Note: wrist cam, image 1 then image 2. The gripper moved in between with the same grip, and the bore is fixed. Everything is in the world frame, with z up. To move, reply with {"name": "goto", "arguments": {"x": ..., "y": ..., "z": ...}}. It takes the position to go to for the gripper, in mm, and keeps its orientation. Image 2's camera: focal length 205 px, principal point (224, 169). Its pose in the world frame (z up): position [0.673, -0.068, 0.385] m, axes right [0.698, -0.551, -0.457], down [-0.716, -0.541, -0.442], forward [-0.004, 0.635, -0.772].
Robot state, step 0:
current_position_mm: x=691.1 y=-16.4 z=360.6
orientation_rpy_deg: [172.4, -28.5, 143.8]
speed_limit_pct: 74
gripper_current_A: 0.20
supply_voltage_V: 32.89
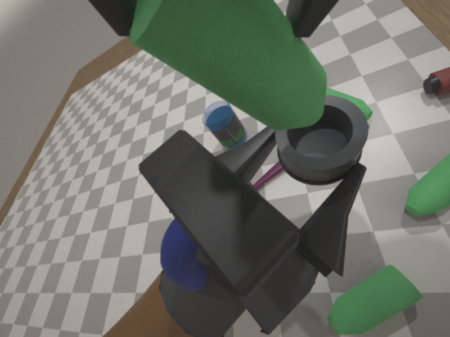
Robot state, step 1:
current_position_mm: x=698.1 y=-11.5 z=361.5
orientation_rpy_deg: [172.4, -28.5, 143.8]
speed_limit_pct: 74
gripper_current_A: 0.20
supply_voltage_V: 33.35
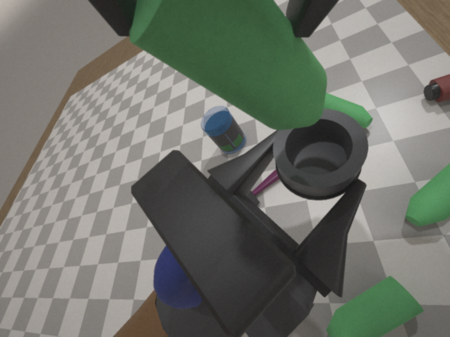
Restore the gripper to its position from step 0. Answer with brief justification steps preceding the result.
Now at x=698.1 y=-11.5 z=361.5
Move by x=-7.0 y=-4.9 z=-0.9
x: 698.1 - 7.0 = 691.1
y: -11.5 - 4.9 = -16.4
z: 361.5 - 0.9 = 360.6
Final answer: {"name": "goto", "arguments": {"x": 691.1, "y": -16.4, "z": 360.6}}

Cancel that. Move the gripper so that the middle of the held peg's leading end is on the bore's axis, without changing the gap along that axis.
{"name": "goto", "arguments": {"x": 697.2, "y": -17.1, "z": 360.5}}

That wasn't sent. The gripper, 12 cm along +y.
{"name": "goto", "arguments": {"x": 698.1, "y": 108.5, "z": 361.5}}
